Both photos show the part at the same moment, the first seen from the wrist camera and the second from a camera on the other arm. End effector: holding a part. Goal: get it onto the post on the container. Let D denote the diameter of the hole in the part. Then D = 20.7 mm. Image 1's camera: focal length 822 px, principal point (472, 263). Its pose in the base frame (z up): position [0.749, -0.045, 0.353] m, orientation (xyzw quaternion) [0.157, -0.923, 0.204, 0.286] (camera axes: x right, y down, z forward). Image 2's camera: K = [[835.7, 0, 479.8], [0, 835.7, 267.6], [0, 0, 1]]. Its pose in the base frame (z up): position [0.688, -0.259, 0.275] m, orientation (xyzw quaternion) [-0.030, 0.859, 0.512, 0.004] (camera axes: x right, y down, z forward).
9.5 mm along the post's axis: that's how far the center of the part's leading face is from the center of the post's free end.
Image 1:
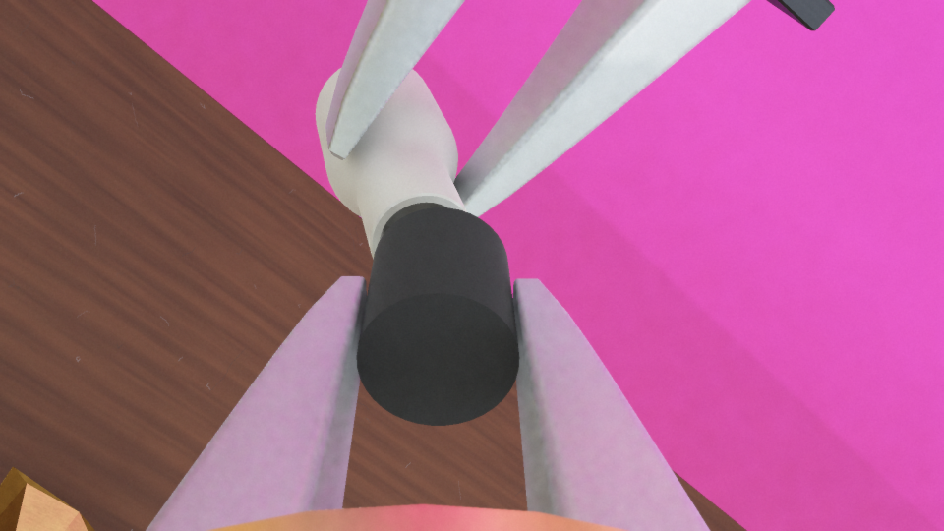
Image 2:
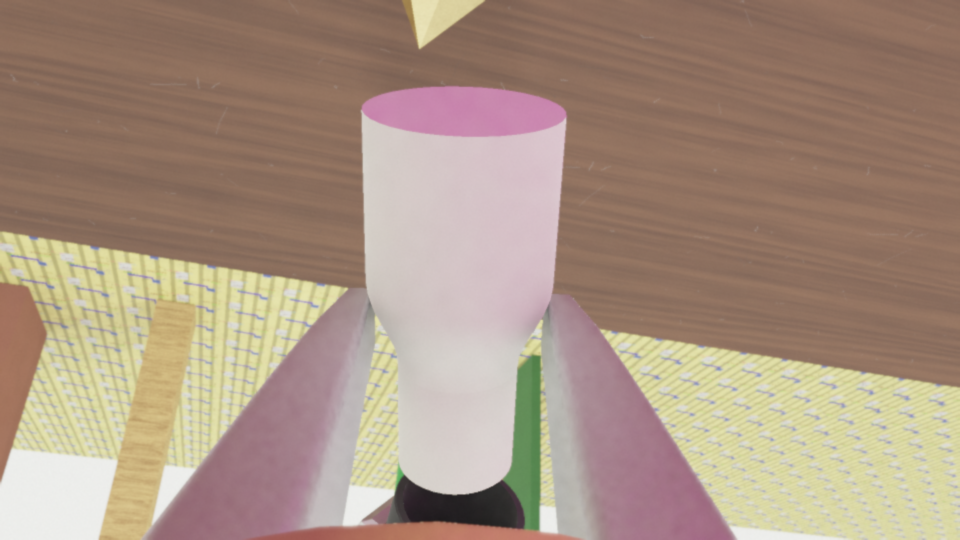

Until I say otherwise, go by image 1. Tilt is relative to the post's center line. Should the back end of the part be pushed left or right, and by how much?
Right, 11°
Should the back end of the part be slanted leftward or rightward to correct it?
It should be slanted rightward.
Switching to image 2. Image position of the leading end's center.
(460, 505)
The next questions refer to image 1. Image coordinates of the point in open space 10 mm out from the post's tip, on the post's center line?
(433, 269)
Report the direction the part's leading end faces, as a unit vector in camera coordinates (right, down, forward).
[-0.02, -0.49, 0.87]
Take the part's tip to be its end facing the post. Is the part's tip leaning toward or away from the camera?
It's leaning away from the camera.
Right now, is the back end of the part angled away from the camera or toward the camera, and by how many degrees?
Toward the camera, 7 degrees
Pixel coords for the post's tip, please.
(422, 240)
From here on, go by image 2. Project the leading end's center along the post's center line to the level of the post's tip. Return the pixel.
(462, 461)
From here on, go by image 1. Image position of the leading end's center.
(440, 267)
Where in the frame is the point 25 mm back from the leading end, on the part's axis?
(438, 351)
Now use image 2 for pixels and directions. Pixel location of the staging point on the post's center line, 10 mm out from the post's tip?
(453, 504)
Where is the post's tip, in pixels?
(455, 458)
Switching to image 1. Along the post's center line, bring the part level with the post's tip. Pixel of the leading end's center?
(430, 240)
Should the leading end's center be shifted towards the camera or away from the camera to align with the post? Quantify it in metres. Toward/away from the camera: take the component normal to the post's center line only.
towards, 0.0005 m
